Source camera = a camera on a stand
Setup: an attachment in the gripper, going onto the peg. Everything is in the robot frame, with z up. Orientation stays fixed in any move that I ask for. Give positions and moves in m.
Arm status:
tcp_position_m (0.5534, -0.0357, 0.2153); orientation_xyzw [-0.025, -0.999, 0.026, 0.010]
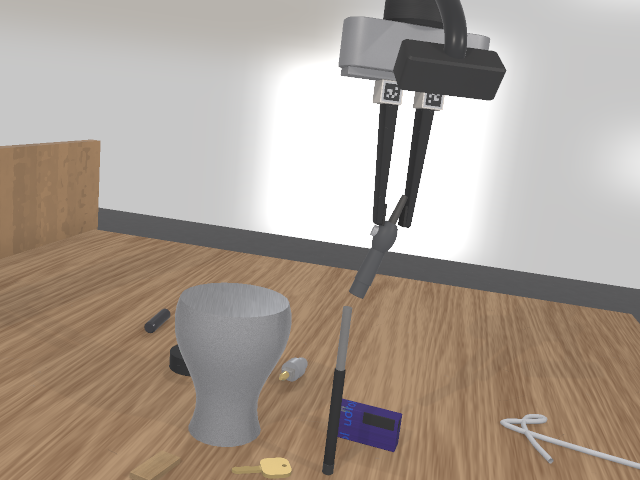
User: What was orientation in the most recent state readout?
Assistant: [-0.025, -0.999, 0.026, 0.010]
